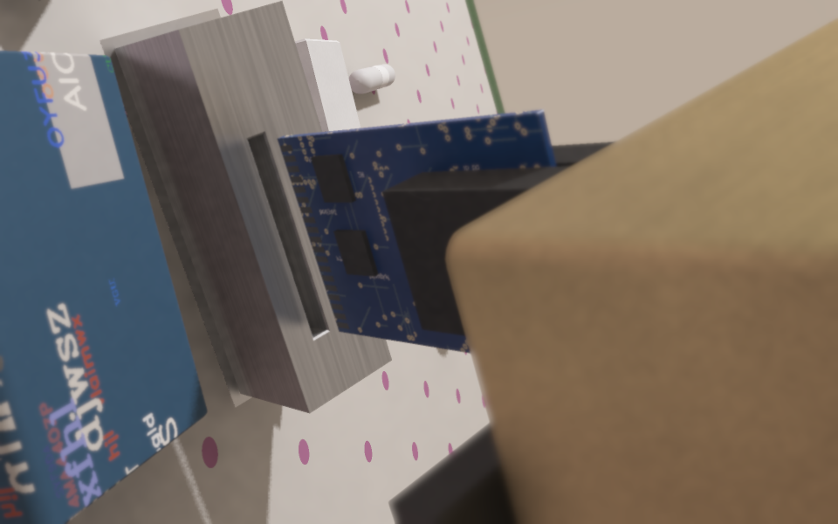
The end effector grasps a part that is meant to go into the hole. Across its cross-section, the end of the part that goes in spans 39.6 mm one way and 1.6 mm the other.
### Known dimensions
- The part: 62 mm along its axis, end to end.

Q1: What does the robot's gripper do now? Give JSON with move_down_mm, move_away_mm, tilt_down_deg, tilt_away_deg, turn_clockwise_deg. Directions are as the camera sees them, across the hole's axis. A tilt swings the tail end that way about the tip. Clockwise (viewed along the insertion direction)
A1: {"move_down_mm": 0.6, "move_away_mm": -0.5, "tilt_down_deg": 0, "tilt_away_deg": 0, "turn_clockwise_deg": 0}
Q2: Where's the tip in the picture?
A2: (311, 236)
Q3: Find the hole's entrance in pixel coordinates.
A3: (289, 238)
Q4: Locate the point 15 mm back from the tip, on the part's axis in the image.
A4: (361, 238)
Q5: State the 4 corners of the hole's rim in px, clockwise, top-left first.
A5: (248, 139), (264, 133), (328, 330), (314, 338)
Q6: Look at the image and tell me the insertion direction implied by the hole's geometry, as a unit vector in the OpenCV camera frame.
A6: [-0.67, -0.04, 0.74]
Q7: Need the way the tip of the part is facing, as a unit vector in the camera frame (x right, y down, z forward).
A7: [-0.68, -0.04, 0.73]
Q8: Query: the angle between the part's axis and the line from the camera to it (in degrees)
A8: 36
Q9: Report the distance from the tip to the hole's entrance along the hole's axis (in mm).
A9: 6
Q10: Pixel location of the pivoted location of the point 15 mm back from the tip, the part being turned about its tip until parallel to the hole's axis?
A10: (361, 238)
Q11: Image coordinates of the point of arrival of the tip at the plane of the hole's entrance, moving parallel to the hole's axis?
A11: (292, 236)
